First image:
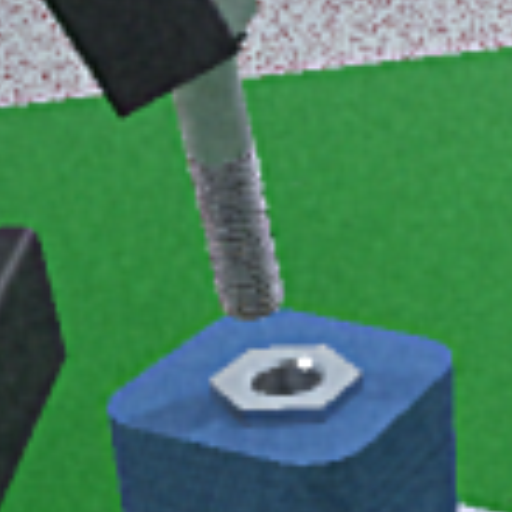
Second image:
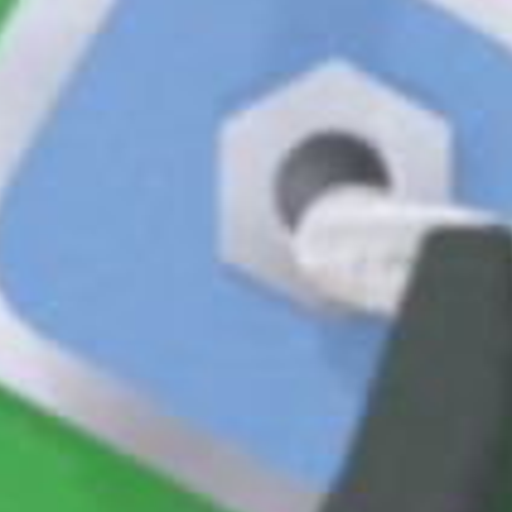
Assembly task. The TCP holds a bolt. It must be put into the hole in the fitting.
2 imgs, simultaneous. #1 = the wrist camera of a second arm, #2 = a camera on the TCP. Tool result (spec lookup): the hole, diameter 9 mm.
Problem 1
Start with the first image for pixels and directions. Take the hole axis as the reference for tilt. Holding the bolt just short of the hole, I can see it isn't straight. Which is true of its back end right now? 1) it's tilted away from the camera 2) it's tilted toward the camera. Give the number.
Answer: 2
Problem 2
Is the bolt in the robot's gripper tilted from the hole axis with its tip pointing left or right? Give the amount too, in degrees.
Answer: Right, 5 degrees
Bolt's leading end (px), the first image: (252, 300)
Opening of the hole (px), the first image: (285, 376)
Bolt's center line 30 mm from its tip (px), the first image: (211, 108)
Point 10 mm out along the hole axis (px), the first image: (279, 307)
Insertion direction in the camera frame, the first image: [-0.02, 0.88, 0.47]
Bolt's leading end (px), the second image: (347, 241)
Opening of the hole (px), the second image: (334, 190)
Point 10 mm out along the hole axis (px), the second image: (345, 194)
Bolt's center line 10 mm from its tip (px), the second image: (404, 256)
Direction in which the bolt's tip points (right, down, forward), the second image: [-0.53, -0.17, 0.83]
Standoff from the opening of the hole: 11 mm
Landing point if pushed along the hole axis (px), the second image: (335, 234)
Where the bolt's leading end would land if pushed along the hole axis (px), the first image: (259, 378)
